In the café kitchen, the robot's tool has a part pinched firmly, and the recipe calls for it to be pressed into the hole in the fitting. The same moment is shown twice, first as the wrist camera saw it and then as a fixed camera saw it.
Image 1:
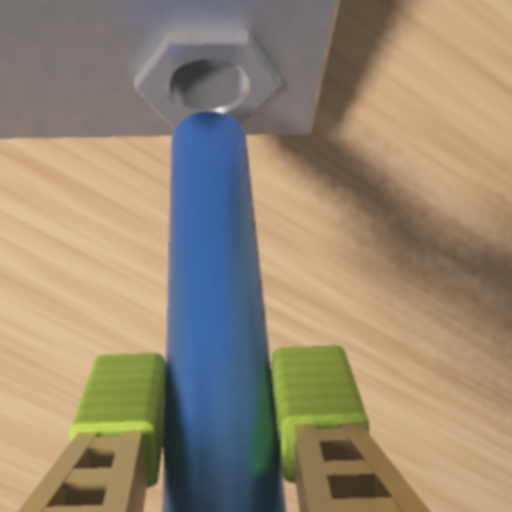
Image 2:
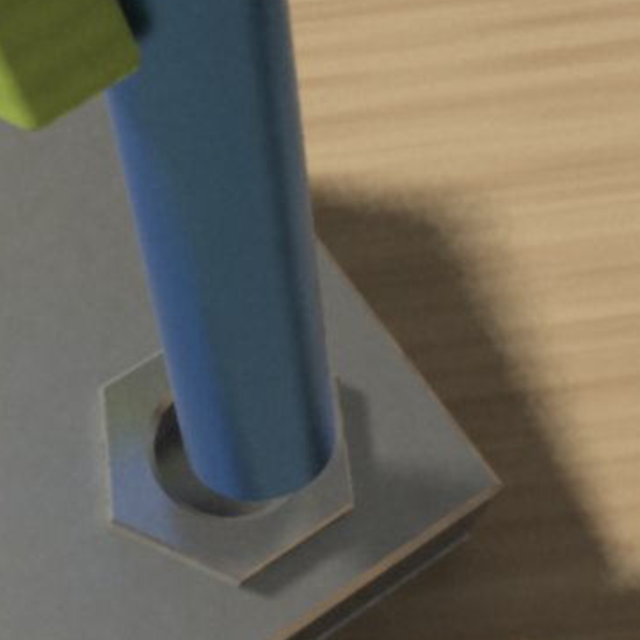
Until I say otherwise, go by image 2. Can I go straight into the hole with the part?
No. Tilt the part's tail end 17.1° to the right and 11.5° toward the viewer, pivoting on its tip. Move the part 3 mm to the left and 2 mm away from the viewer. Then push it straight in.
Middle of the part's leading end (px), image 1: (208, 144)
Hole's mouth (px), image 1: (207, 88)
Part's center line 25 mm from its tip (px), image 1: (212, 222)
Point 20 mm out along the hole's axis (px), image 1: (210, 170)
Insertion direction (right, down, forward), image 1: [-0.01, -0.89, 0.46]
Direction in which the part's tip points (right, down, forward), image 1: [0.01, -0.67, 0.75]
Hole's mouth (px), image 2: (228, 445)
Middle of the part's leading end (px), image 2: (260, 437)
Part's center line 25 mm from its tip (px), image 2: (234, 280)
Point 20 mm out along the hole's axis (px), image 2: (251, 381)
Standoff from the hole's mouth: 11 mm
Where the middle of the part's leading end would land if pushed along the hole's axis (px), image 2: (246, 471)
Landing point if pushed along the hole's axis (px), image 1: (207, 99)
